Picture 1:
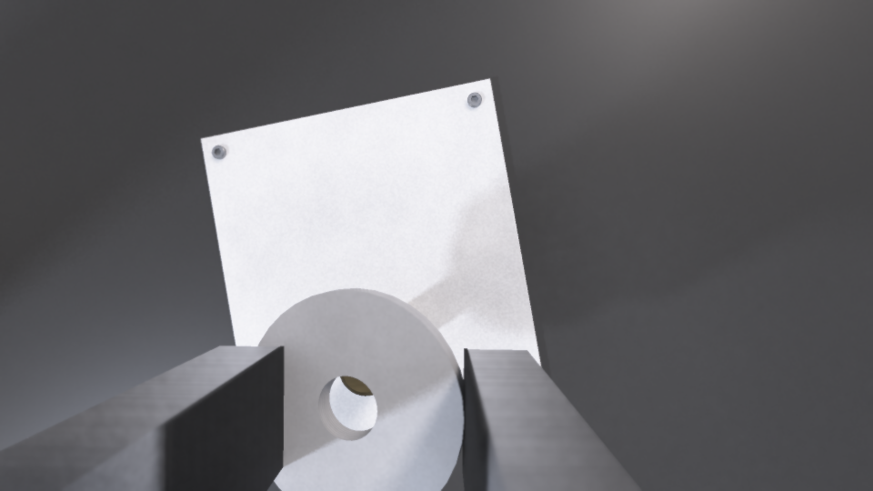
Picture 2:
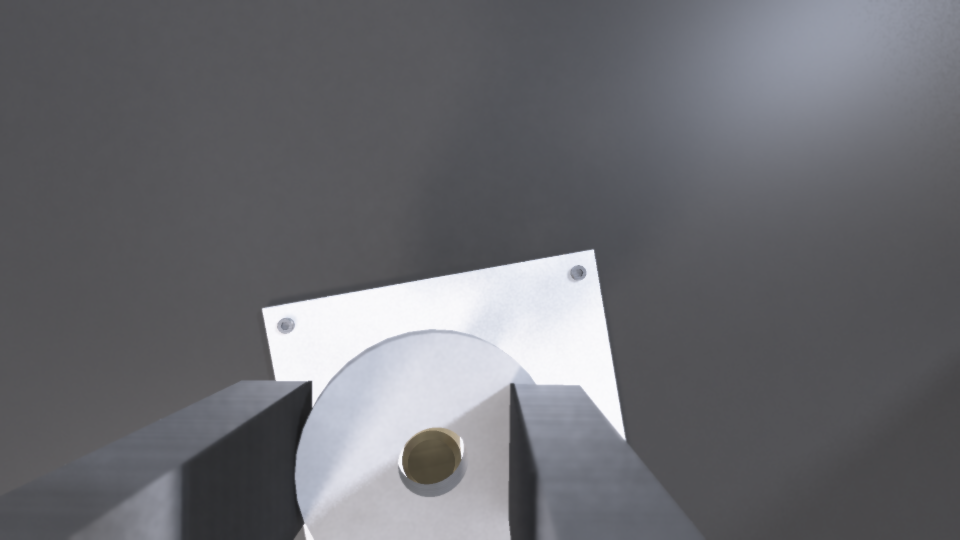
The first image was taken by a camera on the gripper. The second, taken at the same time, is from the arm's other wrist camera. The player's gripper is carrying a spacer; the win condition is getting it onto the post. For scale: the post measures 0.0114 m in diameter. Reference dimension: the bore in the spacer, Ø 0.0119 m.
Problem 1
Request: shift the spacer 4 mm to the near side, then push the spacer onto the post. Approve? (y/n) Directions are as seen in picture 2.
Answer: No. That move goes the wrong way. Tilt the spacer's back end 9° left, pivoting on its leading end. Shift the spacer 4 mm to the far side. Then slide it straight on.
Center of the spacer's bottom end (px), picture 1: [357, 400]
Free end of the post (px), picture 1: [363, 371]
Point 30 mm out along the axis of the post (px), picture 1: [304, 440]
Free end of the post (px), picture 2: [431, 462]
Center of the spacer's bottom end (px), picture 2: [430, 451]
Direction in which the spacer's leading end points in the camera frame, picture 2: [-0.23, -0.03, 0.97]
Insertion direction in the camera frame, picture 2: [-0.07, -0.02, 1.00]
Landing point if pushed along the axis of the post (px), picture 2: [431, 440]
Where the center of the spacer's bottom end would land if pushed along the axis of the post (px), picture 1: [363, 391]
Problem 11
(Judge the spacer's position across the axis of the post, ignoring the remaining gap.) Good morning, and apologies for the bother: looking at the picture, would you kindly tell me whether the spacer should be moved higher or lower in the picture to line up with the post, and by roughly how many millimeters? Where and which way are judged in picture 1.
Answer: Higher, by 4 mm
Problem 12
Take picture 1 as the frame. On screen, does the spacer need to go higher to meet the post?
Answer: Yes
